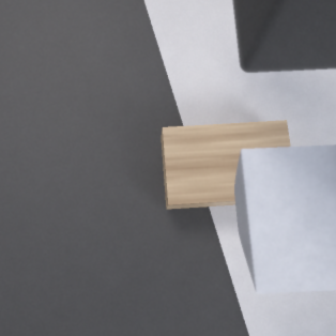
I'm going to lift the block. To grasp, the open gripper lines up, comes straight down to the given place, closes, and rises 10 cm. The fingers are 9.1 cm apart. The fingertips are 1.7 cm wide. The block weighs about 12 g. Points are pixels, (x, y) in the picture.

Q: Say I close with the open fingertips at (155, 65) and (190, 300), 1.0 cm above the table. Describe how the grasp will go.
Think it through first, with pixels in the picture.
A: Way in: clear.
The fingers overlap it by 0.5 cm from their tips.
Width at the pads: 2.9 cm
Once gripped, the pads press on it head-on.
Weight: about 12 g
Center of mass: (225, 165), 2.0 cm horizontally from the middle of where it's gripped
The pads can hold that.
Answer: It's held firmly, and lifts cleanly.
